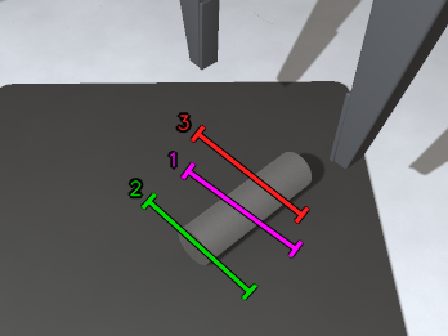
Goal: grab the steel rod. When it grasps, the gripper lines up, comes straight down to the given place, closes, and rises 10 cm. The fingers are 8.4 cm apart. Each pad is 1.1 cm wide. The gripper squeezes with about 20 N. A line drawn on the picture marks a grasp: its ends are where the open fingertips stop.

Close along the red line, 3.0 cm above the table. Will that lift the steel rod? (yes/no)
no
